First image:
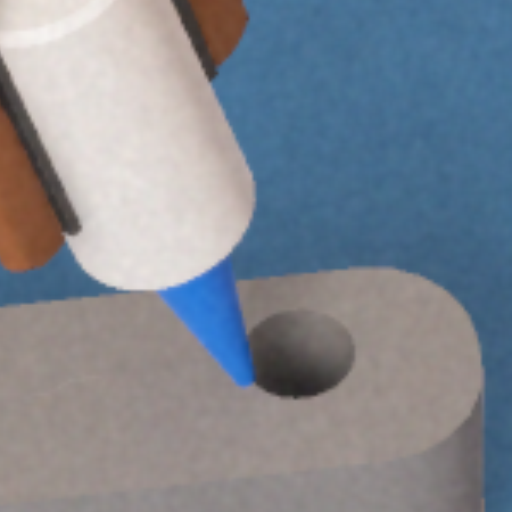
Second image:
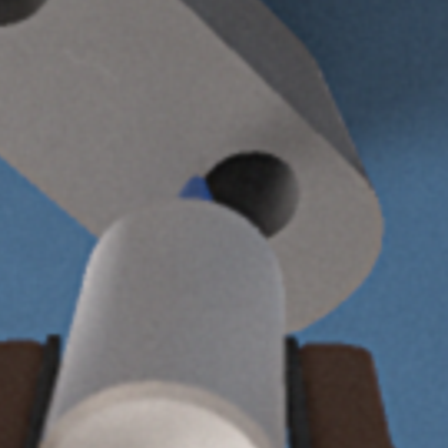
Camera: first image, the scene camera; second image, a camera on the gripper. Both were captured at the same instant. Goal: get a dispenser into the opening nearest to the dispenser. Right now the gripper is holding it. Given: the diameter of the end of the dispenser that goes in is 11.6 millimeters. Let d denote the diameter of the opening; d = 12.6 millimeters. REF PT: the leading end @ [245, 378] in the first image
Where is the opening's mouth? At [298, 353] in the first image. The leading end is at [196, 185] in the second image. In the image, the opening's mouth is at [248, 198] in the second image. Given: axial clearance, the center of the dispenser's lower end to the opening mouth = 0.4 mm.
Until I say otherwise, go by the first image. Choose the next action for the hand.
Tilt the dispenser's back end 13° right, pivoting on its leading end. Move the dispenser 6 mm right and 3 mm to the far side. Then push it straight in.
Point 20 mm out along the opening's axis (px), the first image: [289, 236]
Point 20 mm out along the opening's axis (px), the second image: [276, 288]
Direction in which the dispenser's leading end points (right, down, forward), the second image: [0.11, -0.46, 0.88]
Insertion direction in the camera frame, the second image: [-0.06, -0.58, 0.81]
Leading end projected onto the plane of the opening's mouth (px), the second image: [195, 183]
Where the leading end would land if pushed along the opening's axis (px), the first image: [245, 380]
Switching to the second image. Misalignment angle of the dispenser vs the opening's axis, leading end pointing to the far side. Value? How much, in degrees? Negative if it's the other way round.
+11
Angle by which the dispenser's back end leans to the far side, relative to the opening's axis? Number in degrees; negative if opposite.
-11
